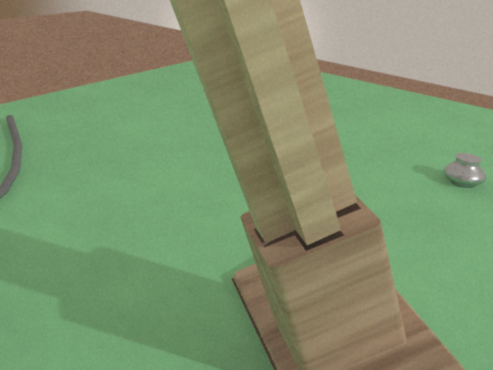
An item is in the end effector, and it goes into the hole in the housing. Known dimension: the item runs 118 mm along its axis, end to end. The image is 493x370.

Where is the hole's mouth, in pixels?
(306, 218)
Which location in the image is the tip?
(305, 214)
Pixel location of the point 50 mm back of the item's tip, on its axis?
(257, 69)
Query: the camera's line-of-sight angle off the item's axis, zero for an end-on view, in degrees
58°
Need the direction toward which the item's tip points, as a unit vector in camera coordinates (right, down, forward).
[0.31, 0.82, 0.47]
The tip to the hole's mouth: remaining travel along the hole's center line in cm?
0.08 cm
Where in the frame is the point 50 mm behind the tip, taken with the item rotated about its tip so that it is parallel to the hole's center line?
(264, 66)
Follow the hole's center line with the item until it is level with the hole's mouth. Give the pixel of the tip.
(306, 216)
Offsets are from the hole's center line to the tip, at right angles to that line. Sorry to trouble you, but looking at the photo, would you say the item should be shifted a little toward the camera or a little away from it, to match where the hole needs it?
toward
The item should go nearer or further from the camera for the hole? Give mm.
Nearer, 1.2 mm.
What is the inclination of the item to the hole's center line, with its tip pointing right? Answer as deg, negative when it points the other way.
2
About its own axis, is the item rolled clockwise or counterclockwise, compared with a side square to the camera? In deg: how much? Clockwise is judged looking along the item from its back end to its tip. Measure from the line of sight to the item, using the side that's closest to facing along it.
Counterclockwise, 12°
